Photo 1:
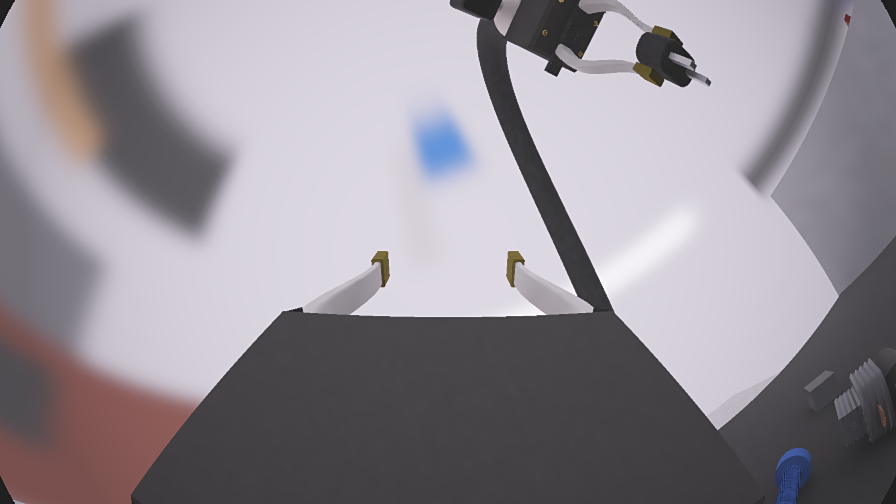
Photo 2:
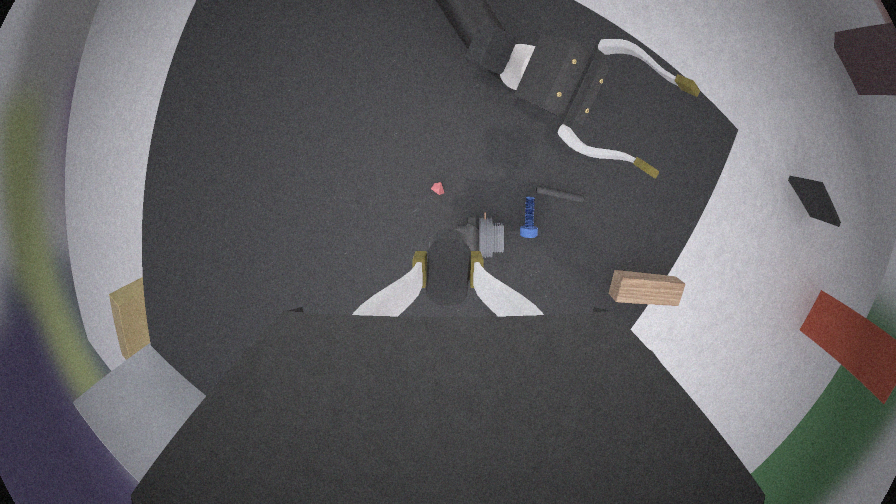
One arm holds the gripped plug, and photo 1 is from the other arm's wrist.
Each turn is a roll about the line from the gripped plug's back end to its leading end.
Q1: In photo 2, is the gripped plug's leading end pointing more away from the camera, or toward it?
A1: Away
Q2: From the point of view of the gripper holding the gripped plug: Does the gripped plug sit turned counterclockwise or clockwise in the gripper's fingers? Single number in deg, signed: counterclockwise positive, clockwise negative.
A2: -4
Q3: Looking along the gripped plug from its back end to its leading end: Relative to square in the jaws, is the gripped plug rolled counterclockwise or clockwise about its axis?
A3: Clockwise
